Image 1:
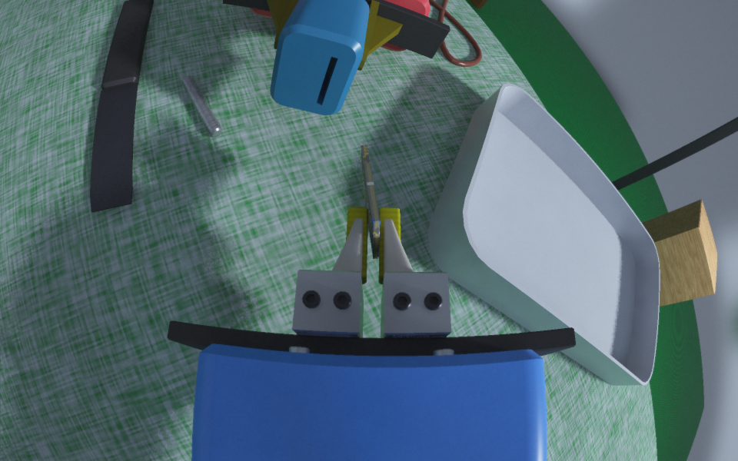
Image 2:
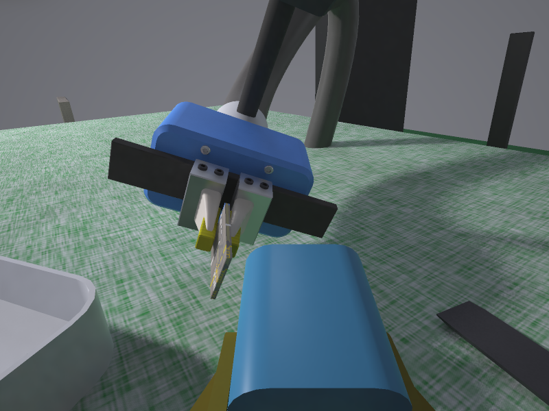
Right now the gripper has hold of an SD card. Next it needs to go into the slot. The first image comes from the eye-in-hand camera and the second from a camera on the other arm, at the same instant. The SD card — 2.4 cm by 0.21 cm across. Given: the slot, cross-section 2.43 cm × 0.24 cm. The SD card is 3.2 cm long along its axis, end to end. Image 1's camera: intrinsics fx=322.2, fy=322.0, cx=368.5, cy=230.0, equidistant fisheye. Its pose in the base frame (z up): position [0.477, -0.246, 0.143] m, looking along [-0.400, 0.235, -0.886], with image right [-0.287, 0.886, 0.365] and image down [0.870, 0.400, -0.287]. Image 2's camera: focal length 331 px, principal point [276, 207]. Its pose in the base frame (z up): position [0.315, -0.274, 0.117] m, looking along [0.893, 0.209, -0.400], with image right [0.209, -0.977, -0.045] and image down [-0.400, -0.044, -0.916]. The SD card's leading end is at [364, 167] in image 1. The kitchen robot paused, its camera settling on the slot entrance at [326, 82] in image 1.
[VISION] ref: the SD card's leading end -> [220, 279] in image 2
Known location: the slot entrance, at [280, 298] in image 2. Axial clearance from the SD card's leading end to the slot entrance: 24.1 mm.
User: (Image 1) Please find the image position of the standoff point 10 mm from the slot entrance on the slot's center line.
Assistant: [322, 99]
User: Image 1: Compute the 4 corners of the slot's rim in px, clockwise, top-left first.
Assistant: [331, 56], [338, 58], [321, 105], [316, 103]
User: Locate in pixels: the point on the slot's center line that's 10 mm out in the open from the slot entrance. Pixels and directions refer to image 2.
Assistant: [280, 275]
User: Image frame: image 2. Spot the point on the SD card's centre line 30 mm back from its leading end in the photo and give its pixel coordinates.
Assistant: [220, 226]
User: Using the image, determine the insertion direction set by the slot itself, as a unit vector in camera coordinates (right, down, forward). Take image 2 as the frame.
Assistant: [0.00, 0.49, -0.87]
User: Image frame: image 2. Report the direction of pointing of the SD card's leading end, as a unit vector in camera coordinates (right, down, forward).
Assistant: [0.14, 0.62, -0.78]
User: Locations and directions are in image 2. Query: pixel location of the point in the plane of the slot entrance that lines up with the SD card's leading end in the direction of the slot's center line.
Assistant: [209, 332]
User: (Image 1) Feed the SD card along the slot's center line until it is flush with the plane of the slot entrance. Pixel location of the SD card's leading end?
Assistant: [368, 122]
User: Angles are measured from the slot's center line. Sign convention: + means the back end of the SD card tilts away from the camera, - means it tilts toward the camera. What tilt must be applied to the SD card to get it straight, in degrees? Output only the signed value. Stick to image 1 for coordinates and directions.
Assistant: +7.3
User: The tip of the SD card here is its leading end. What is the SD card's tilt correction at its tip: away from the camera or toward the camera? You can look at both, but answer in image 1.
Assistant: The tip needs 7.3° toward the camera.
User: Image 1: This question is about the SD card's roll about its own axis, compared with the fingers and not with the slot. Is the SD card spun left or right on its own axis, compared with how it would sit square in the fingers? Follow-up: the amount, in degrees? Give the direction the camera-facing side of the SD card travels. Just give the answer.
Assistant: left, 0.6°
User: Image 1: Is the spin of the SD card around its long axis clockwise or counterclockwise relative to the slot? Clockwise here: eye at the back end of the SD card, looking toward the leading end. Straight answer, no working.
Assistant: counterclockwise
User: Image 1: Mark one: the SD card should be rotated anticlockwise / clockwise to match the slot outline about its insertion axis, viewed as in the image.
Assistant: clockwise
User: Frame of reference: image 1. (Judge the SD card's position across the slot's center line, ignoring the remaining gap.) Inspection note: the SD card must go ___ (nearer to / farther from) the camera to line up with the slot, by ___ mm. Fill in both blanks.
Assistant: Nearer to, 18.3 mm
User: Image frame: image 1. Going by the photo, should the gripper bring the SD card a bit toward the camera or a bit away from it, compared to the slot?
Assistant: A bit toward the camera, 18.3 mm.
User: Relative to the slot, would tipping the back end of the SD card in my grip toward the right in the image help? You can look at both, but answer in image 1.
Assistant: No
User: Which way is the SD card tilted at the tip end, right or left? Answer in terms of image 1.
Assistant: Left
